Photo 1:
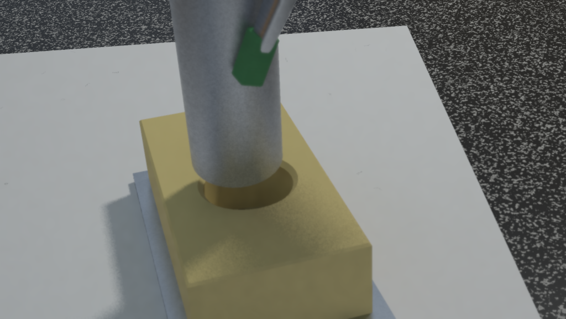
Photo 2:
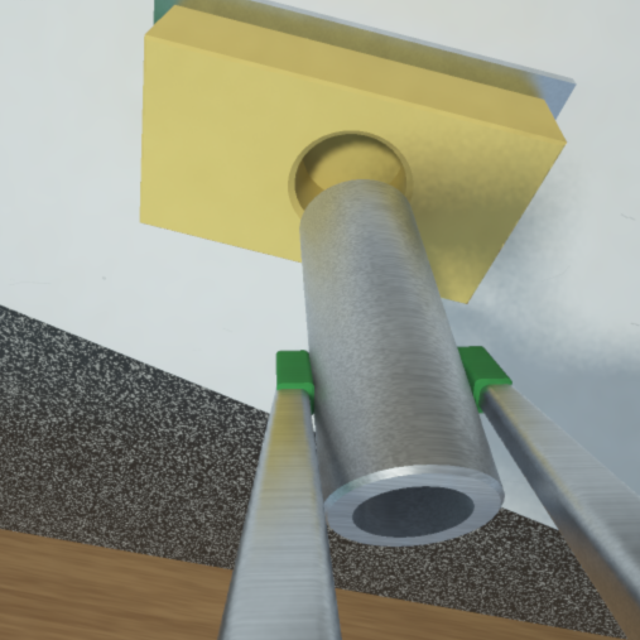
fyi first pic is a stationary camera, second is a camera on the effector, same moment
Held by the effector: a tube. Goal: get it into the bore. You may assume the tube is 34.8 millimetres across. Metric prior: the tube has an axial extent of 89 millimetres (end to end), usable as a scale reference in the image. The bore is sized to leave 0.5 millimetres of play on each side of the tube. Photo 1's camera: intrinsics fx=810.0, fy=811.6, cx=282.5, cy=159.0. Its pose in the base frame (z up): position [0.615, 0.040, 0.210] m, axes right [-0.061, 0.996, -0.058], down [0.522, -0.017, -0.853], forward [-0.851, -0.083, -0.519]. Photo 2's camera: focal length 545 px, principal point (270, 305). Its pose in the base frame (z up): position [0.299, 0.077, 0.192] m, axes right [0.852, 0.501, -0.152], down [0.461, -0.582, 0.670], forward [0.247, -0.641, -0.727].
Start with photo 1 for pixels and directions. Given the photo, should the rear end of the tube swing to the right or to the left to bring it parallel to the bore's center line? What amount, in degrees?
1° left

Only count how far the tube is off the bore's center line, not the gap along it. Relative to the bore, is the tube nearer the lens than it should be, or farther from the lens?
Nearer

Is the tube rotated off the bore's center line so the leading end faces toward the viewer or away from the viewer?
away

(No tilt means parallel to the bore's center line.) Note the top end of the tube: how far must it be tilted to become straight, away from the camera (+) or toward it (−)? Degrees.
10°
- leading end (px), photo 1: (237, 156)
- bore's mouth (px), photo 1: (247, 180)
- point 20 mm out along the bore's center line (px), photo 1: (243, 136)
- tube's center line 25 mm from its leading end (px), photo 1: (232, 104)
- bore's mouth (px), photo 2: (349, 189)
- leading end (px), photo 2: (355, 228)
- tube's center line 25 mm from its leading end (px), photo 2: (367, 284)
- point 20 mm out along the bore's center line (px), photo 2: (346, 224)
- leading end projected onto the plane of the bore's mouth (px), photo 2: (357, 203)
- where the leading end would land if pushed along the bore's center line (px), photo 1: (240, 188)

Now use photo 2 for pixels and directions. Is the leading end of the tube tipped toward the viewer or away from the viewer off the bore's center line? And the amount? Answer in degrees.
3° toward

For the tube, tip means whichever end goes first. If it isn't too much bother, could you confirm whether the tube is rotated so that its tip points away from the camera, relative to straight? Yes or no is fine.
No
